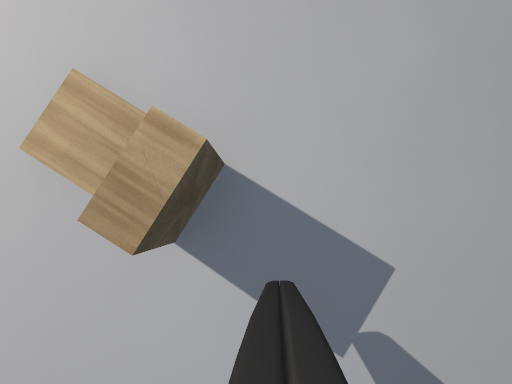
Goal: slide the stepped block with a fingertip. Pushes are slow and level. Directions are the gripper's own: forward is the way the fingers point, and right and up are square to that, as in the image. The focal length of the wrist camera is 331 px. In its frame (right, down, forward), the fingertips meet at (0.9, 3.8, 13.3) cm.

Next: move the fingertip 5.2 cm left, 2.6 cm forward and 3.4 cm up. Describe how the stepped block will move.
It slides along with almost no turn.

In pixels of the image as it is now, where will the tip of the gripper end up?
(150, 182)
